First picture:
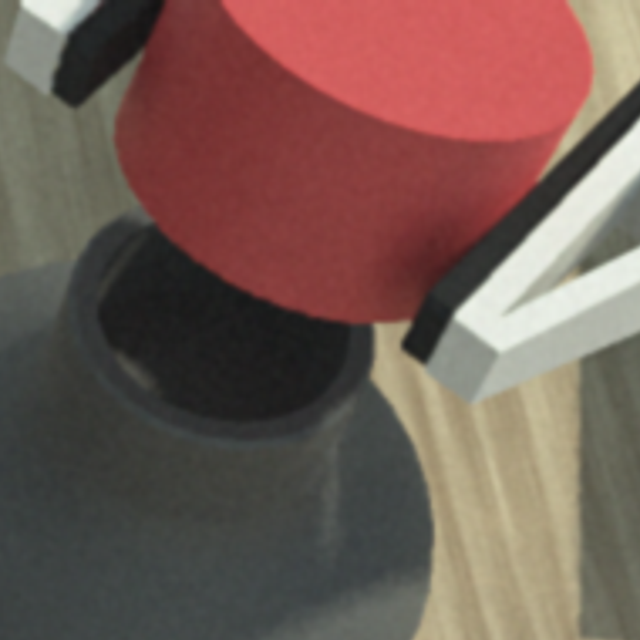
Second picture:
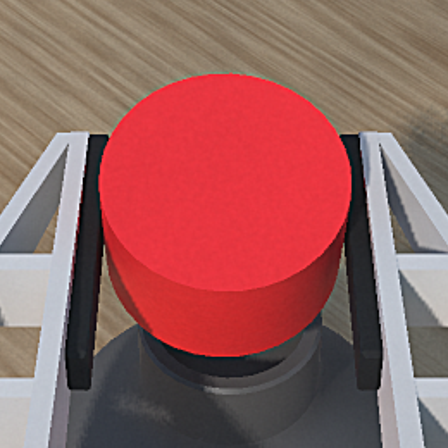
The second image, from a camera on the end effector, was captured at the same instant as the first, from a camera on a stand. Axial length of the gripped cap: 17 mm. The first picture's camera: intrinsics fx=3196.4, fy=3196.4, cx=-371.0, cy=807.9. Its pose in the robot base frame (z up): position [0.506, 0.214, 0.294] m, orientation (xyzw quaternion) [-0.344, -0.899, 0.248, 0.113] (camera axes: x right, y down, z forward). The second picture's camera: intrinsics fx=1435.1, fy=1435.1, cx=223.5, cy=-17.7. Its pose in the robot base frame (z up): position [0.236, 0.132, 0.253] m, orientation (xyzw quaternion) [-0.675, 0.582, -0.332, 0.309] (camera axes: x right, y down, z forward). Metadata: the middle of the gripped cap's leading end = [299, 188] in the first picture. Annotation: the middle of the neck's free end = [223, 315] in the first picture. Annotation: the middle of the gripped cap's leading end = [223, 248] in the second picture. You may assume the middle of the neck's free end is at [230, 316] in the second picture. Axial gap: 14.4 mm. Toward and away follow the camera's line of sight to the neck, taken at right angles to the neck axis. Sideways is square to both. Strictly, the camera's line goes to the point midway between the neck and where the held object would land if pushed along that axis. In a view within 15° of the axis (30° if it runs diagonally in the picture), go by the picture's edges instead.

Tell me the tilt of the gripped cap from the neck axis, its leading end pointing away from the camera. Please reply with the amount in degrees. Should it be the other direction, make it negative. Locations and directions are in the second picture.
15
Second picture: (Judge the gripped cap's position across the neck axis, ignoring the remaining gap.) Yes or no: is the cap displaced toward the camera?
Yes
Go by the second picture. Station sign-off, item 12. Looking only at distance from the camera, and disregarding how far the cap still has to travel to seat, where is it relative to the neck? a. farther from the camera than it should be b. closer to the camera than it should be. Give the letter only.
b
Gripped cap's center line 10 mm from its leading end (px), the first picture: [357, 78]
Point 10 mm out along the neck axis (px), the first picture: [259, 233]
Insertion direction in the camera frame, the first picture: [-0.09, 0.47, 0.88]
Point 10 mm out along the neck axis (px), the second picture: [230, 262]
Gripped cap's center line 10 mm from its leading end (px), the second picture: [224, 206]
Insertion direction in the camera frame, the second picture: [0.00, 0.81, 0.59]
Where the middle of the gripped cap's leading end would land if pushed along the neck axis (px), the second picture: [223, 326]
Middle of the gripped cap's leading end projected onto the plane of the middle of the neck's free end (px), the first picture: [246, 309]
